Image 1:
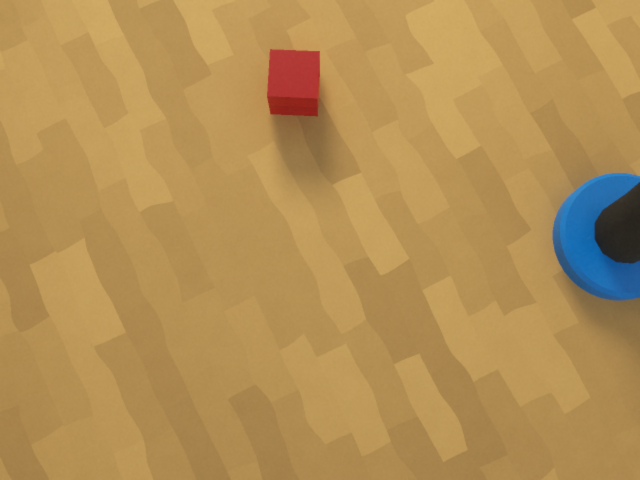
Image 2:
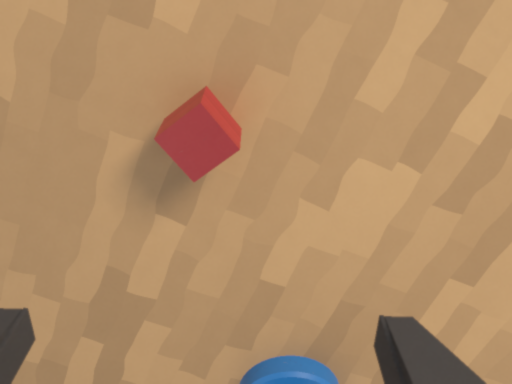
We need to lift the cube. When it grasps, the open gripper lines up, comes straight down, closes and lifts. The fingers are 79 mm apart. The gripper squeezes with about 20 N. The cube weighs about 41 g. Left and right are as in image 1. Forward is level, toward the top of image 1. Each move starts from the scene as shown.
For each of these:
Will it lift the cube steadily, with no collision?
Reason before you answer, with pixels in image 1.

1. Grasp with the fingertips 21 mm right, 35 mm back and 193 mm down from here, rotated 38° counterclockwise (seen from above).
Open fingertips: [311, 132] and [317, 30]
Their height above the table: 21 mm
Way in: clear.
The fingers overlap it by 14 mm from their tips.
Width at the pads: 35 mm
Once gripped, the pads press on it head-on.
Weight: about 41 g
Center of mass: [294, 83], 16 mm horizontally from the middle of where it's gripped
The pads can hold that.
Answer: Yes.

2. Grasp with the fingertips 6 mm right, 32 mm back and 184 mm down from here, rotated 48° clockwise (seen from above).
Open fingertips: [238, 71] and [348, 71]
Their height above the table: 31 mm
Way in: clear.
The fingers overlap it by 5 mm from their tips.
Width at the pads: 35 mm
Once gripped, the pads press on it head-on.
Weight: about 41 g
Center of mass: [294, 83], 4 mm horizontally from the middle of where it's gripped
The pads can hold that.
Answer: Yes.

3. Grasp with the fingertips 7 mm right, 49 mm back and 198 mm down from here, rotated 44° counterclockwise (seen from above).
Open fingertips: [292, 50] and [296, 153]
Their height above the table: 17 mm
Way in: clear.
The fingers overlap it by 19 mm from their tips.
Width at the pads: 35 mm
Once gripped, the pads press on it head-on.
Weight: about 41 g
Center of mass: [294, 83], 0 mm horizontally from the middle of where it's gripped
The pads can hold that.
Answer: Yes.

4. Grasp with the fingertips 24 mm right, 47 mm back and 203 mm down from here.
Open fingertips: [283, 140] and [354, 64]
Their height above the table: 12 mm
Way in: clear.
The fingers overlap it by 24 mm from their tips.
They meet a corner or a slope.
That's too steep for friction to hold.
Answer: No.

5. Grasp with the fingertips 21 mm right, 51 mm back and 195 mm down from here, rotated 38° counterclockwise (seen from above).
Open fingertips: [310, 154] and [317, 51]
Their height above the table: 20 mm
Way in: clear.
The fingers overlap it by 15 mm from their tips.
Width at the pads: 35 mm
Once gripped, the pads press on it about 5° from head-on.
Weight: about 41 g
Center of mass: [294, 83], 16 mm horizontally from the middle of where it's gripped
The pads can hold that.
Answer: Yes.
